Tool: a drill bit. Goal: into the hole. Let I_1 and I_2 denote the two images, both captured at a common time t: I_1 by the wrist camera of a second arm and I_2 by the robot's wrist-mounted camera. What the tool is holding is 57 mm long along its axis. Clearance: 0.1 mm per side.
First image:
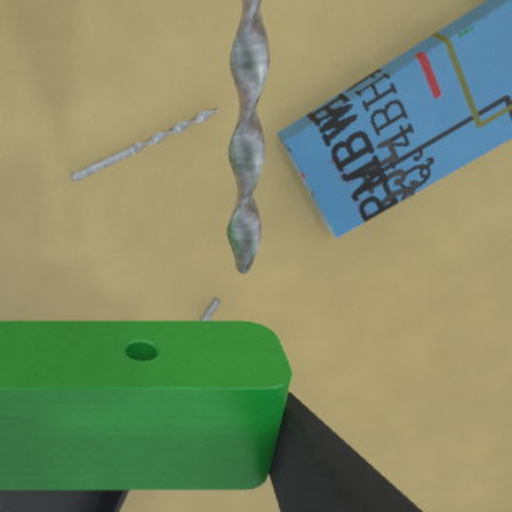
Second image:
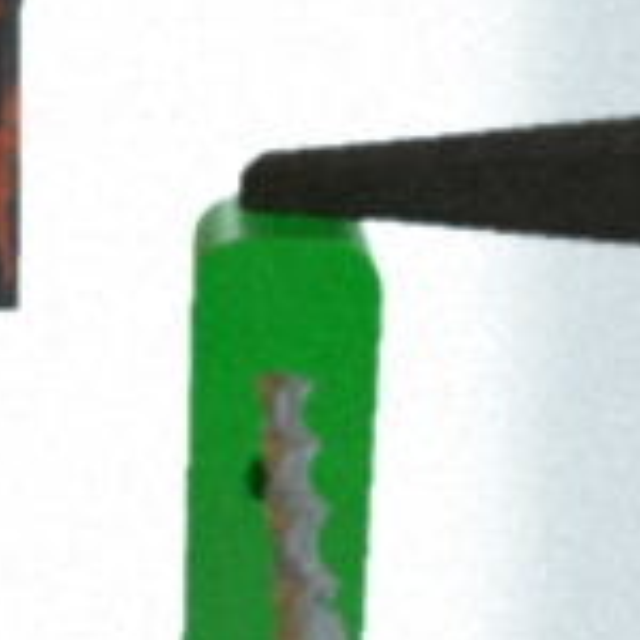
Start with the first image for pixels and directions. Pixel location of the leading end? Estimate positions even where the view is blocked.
[242, 265]

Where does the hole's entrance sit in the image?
[141, 349]

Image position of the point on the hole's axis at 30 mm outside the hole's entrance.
[163, 87]

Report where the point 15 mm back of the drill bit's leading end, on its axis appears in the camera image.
[247, 129]

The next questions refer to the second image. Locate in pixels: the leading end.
[284, 383]

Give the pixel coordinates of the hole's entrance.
[272, 480]

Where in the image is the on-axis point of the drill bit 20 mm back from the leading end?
[298, 528]

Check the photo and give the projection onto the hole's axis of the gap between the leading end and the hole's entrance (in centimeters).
1.13

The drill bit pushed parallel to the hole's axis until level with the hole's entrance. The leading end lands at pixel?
[278, 336]

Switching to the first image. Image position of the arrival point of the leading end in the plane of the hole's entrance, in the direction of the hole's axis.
[228, 349]

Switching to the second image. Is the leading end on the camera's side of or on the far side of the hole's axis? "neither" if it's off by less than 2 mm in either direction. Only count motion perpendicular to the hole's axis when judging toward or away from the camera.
Camera's side

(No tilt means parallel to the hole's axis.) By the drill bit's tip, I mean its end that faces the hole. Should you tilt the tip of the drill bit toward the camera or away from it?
away

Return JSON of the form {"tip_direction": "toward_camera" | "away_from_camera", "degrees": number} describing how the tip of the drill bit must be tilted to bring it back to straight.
{"tip_direction": "away_from_camera", "degrees": 7}
